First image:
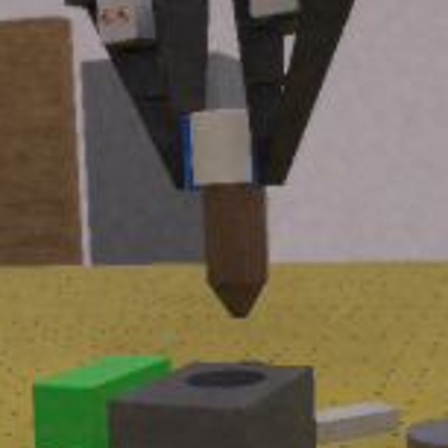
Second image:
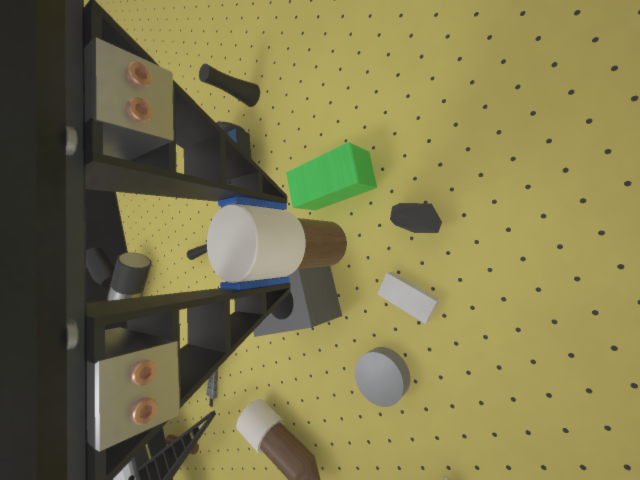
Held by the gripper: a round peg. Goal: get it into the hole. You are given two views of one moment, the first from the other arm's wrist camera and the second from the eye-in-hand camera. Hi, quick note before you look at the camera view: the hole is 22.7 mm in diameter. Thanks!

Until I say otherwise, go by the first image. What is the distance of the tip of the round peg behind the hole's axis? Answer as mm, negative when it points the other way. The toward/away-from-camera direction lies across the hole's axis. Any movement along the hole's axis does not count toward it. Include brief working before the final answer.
The first image: leading end at (239, 317), hole at (225, 378)
The second image: leading end at (342, 243), hole at (279, 301)
Let g be the gap along the axis, d the offset away from the first image's camera, and s the offset to the right in the first image
s ≈ 5.2 mm
In the first image it looks 20.3 mm out along the axis: 0.98 g + 0.21 d = 20.3
In the second image it looks -36.4 mm out along the axis: 0.7 g - 0.65 d - 0.3 s = -36.4
Solving: g = 7.5 mm, d = 61.7 mm
=> 61.7
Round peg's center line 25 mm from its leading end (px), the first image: (235, 244)
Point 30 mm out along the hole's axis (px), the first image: (220, 270)
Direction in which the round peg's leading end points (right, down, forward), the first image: [0.05, 1.00, 0.04]
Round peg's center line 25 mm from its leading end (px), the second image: (311, 243)
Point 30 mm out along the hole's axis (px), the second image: (241, 310)
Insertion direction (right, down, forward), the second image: [0.59, -0.01, 0.81]
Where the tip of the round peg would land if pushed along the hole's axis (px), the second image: (349, 243)
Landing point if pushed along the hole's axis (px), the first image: (240, 339)
